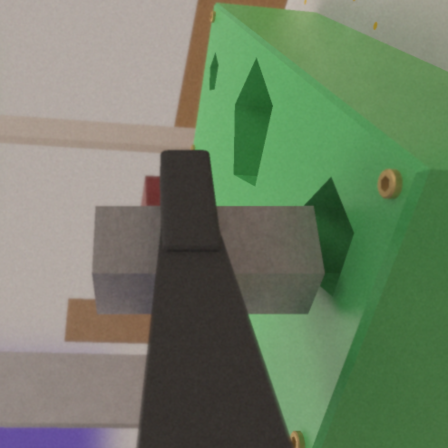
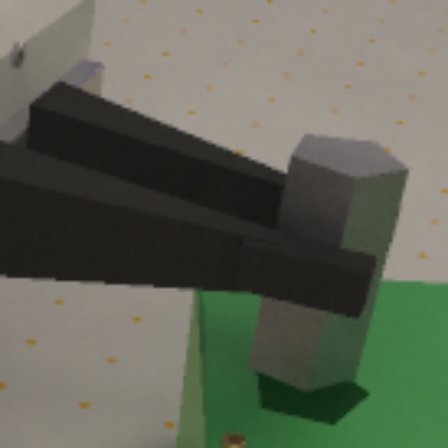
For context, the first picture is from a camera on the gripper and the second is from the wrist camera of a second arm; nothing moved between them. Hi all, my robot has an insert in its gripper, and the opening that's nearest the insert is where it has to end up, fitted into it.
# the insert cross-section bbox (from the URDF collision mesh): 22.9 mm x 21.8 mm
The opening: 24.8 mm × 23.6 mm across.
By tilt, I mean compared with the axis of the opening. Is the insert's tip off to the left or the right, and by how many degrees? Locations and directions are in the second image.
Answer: The left, 3°
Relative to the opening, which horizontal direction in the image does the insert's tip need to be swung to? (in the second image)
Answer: Right
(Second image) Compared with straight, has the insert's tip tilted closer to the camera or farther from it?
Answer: Closer to the camera.
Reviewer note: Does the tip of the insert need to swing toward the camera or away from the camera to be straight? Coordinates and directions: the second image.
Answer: The tip needs to swing 6° away from the camera.
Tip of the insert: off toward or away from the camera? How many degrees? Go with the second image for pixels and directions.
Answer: Toward, 6°
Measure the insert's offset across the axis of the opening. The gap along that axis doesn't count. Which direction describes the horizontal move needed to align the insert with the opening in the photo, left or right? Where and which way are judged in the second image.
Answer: Right
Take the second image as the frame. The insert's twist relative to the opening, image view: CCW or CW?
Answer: CW
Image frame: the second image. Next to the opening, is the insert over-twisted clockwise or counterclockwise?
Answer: clockwise
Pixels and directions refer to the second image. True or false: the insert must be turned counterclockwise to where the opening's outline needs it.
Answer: True
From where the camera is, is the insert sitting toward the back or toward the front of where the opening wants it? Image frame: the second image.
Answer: back
